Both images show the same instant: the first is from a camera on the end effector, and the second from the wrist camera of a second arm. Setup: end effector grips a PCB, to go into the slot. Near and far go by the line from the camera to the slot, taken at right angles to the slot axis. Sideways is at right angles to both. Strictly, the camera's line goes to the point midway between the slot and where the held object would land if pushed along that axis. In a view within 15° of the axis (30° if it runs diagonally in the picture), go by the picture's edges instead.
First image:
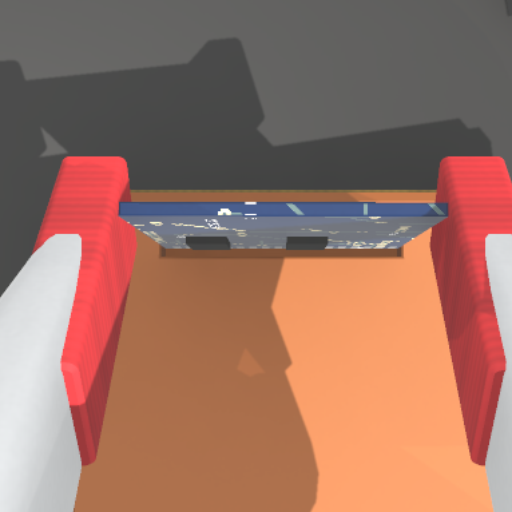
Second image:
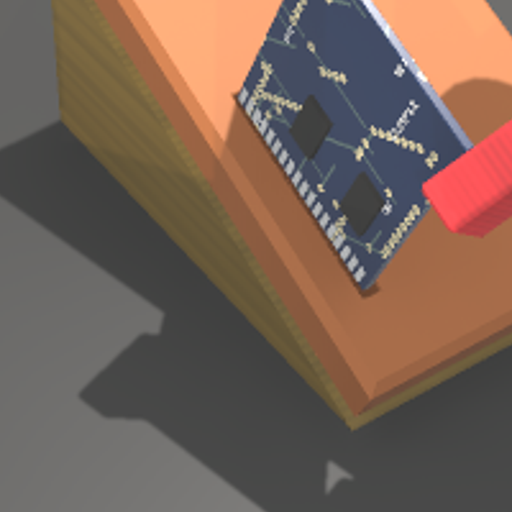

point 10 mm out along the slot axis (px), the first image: [281, 241]
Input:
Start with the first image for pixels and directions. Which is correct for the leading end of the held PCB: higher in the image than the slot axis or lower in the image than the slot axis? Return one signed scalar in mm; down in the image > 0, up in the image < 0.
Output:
-0.5
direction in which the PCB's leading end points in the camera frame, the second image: [-0.21, 0.51, 0.84]
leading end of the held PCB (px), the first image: [281, 243]
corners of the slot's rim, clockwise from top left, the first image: [161, 236], [401, 236], [402, 256], [160, 256]
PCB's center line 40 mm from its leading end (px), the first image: [283, 214]
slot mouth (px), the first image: [281, 246]
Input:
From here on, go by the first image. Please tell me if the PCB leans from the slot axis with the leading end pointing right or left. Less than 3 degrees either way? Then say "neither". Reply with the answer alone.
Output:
neither
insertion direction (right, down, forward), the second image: [-0.21, 0.50, 0.84]
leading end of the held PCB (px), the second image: [302, 190]
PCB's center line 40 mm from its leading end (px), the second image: [381, 56]
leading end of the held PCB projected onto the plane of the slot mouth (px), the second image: [301, 190]
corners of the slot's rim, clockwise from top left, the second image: [232, 95], [248, 88], [379, 289], [363, 297]
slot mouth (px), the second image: [304, 189]
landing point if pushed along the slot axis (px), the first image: [281, 243]
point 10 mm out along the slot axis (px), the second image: [322, 160]
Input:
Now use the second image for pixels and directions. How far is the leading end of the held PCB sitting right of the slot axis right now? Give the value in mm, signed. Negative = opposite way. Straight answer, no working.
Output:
-0.3
